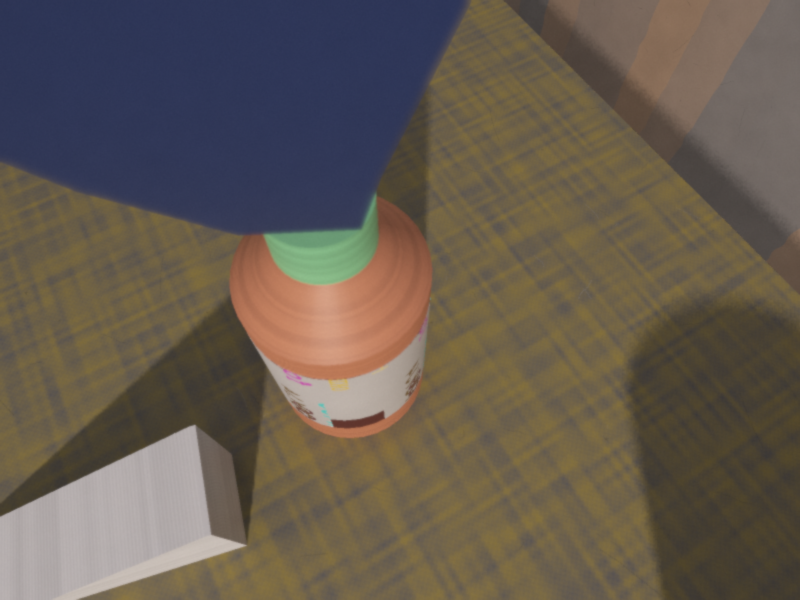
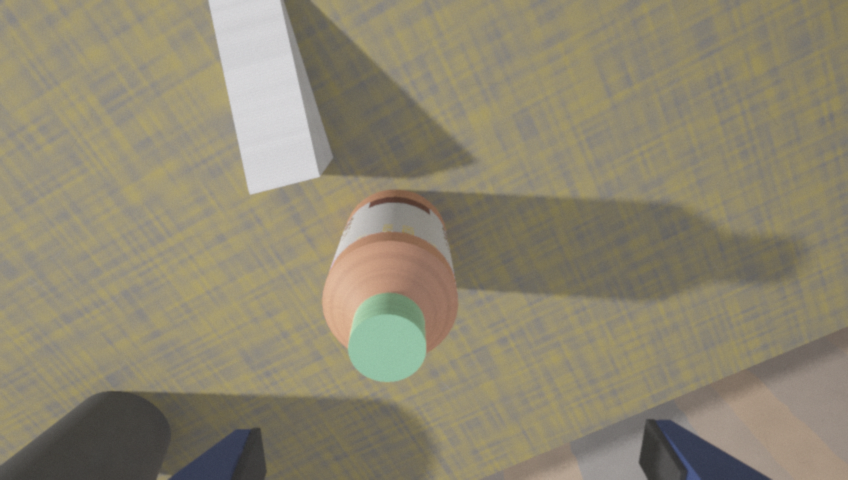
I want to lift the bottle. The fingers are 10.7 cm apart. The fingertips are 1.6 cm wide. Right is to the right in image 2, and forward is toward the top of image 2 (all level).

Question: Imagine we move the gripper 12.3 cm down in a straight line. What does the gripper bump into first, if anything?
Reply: The bottle
